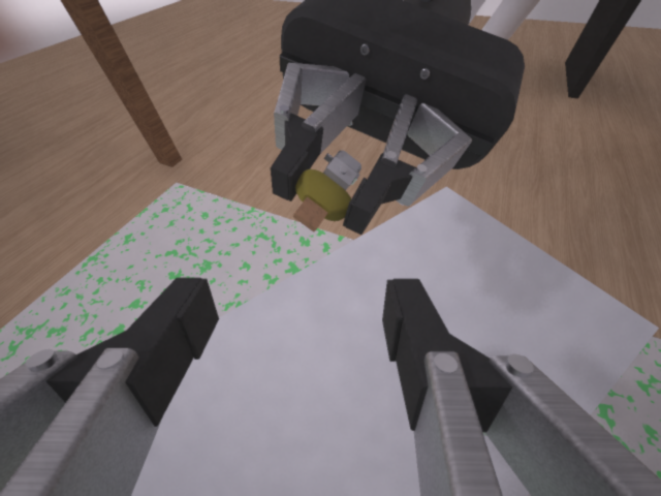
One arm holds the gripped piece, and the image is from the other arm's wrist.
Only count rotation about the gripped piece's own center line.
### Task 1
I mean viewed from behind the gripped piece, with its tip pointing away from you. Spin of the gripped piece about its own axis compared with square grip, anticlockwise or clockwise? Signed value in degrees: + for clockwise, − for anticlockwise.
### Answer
-17
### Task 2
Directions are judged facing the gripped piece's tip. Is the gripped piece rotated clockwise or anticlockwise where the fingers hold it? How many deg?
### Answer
Clockwise, 17°
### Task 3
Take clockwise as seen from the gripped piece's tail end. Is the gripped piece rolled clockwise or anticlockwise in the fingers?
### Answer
Anticlockwise
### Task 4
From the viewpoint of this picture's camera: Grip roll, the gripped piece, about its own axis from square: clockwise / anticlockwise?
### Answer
Clockwise
